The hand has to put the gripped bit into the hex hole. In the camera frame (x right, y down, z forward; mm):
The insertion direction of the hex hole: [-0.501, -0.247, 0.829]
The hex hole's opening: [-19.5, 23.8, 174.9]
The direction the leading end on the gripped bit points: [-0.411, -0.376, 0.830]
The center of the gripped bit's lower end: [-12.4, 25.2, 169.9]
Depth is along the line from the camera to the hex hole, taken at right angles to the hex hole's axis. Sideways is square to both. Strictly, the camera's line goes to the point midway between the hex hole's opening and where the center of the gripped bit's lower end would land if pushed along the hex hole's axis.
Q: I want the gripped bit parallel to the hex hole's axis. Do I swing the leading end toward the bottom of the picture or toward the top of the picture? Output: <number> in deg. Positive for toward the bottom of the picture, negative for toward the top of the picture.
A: 8.9
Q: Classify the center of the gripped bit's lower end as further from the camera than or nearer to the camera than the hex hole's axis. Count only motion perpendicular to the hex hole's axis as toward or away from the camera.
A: Further
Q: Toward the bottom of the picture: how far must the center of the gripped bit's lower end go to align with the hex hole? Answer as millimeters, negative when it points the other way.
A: 2.7
